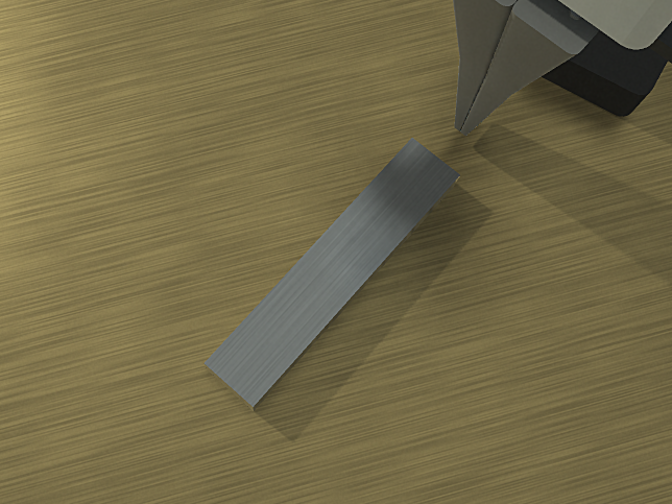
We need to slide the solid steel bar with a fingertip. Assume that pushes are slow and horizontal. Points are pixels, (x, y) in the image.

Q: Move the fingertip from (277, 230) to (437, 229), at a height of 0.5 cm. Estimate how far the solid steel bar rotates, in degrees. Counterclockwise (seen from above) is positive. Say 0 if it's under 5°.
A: -25
